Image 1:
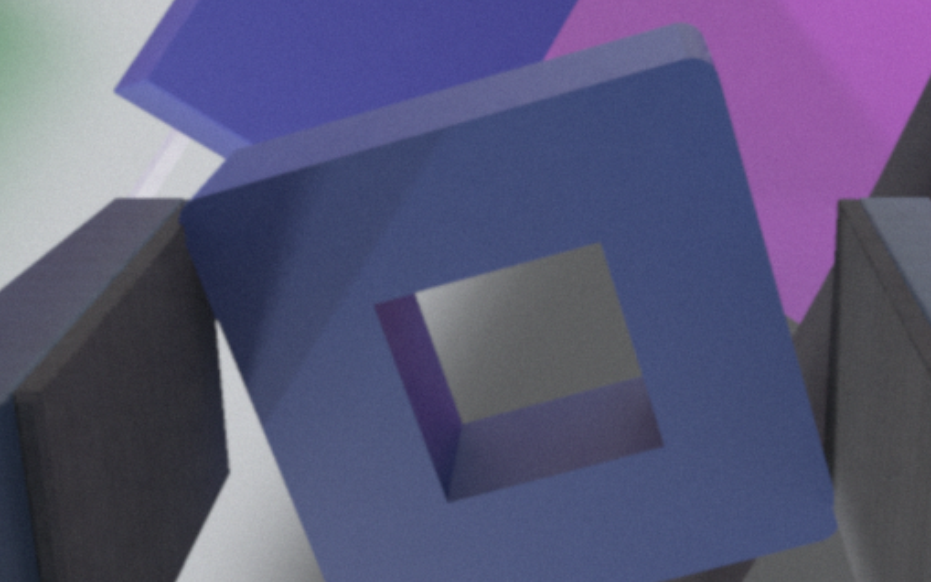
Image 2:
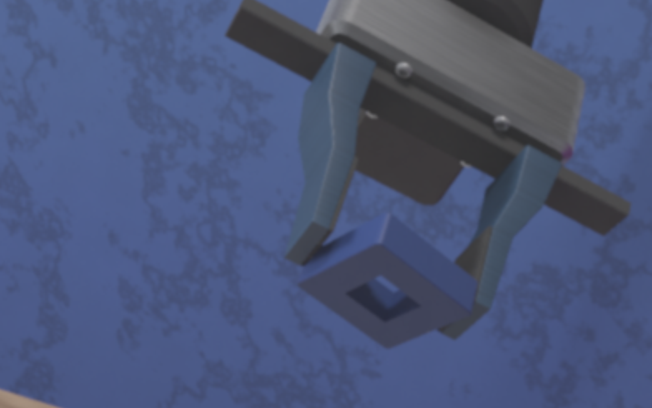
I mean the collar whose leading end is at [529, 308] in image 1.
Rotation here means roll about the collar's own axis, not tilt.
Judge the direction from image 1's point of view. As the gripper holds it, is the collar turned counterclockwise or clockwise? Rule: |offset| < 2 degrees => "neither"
counterclockwise
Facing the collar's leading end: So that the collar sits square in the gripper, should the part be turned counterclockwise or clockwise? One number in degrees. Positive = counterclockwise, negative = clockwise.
16.4
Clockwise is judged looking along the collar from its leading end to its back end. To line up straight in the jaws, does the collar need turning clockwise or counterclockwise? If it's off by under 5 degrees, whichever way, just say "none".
counterclockwise
